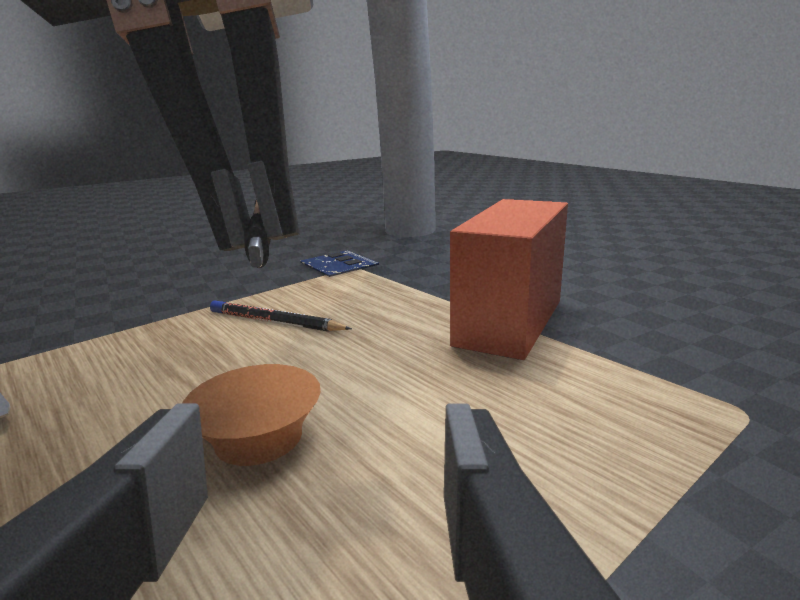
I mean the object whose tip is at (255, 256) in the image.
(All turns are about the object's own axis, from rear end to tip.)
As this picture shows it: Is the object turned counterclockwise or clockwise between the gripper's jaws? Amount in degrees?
Clockwise, 9°

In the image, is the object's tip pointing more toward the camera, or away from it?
Toward
